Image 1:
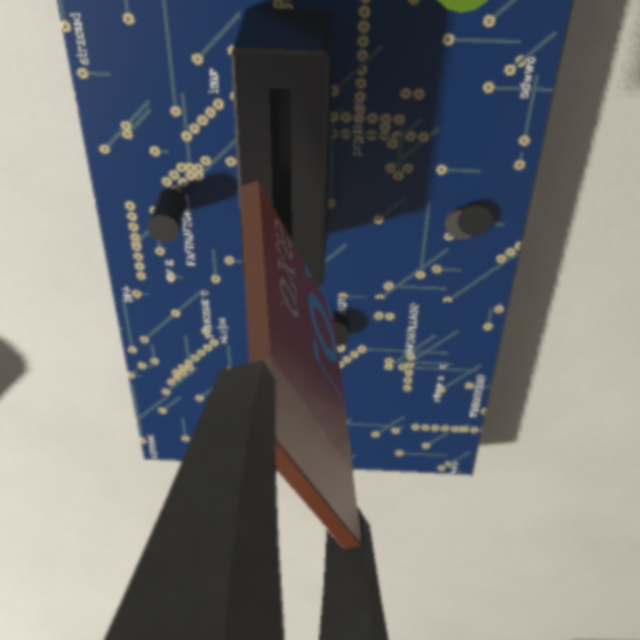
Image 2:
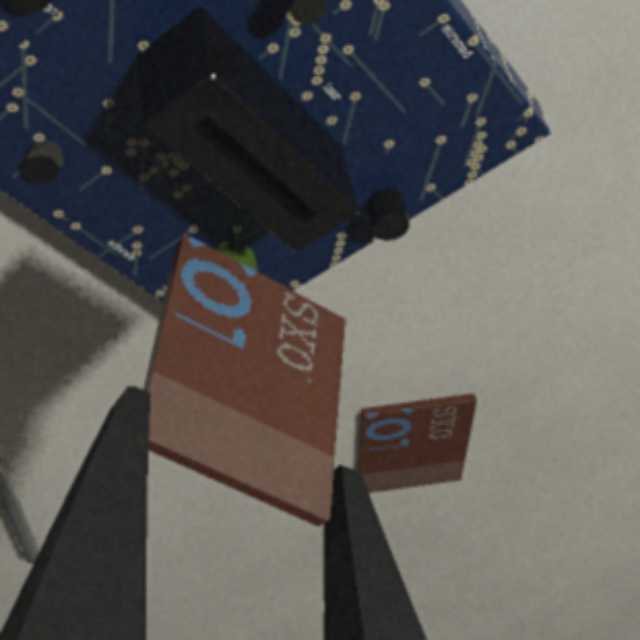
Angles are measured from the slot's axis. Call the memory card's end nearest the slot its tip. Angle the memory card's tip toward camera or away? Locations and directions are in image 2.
toward
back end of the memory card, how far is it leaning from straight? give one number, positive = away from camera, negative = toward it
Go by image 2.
-7°
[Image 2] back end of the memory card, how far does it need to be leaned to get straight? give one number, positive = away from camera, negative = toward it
+7°
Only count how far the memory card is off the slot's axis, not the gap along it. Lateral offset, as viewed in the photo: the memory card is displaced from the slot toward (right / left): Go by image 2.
Left
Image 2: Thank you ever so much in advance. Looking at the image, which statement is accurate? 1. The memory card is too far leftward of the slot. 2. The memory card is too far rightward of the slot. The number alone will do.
1
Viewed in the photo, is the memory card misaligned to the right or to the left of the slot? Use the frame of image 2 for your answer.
Left
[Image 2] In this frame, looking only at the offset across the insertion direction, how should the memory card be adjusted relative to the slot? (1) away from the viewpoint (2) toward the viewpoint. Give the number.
2
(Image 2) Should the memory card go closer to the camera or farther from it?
Closer
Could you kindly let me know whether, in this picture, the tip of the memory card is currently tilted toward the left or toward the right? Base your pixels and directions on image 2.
The tip is tilted toward the right.
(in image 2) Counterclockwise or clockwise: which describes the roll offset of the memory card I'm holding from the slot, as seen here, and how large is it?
Counterclockwise, 21°.
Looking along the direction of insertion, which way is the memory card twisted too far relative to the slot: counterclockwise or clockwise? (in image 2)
counterclockwise
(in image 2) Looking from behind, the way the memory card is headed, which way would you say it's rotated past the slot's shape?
Counterclockwise.
